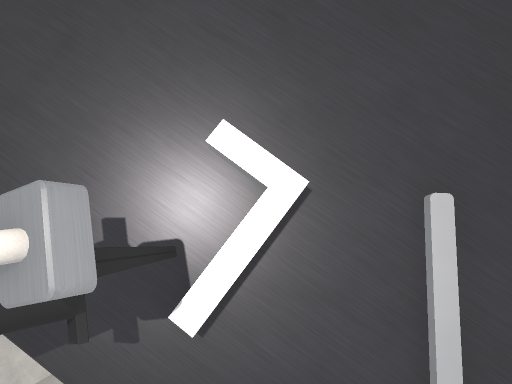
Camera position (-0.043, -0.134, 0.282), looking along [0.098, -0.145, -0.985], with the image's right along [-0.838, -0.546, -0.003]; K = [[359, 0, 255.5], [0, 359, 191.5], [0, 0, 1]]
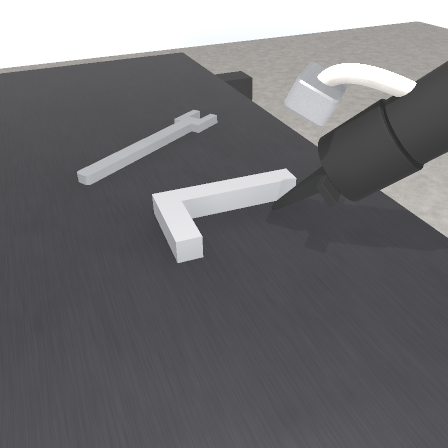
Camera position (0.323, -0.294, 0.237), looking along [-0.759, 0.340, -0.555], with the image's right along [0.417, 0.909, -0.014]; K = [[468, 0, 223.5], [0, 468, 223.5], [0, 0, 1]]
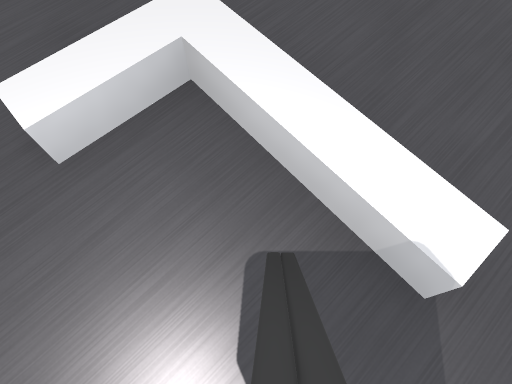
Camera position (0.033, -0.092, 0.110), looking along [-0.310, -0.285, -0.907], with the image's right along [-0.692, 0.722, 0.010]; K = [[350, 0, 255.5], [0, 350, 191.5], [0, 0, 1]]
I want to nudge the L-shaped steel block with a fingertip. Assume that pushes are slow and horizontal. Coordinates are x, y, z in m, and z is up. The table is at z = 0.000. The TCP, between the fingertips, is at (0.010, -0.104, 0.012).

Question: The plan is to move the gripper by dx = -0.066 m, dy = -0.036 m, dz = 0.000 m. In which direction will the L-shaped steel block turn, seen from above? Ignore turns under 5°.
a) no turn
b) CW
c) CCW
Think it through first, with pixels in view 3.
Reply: The push goes from (280, 257) to (329, 65).
In view 3, it goes mostly up.
The center of mass is at (234, 107).
The push's line passes right of the center of mass.
Pushing up, right of the center of mass, turns it counterclockwise.
Answer: c

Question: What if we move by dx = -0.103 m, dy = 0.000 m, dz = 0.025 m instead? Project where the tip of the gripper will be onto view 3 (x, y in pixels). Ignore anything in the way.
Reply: (507, 3)

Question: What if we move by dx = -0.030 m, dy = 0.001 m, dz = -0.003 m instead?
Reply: (345, 194)

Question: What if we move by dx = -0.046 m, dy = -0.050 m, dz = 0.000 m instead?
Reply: (262, 74)

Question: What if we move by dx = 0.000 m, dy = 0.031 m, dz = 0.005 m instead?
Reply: (375, 338)
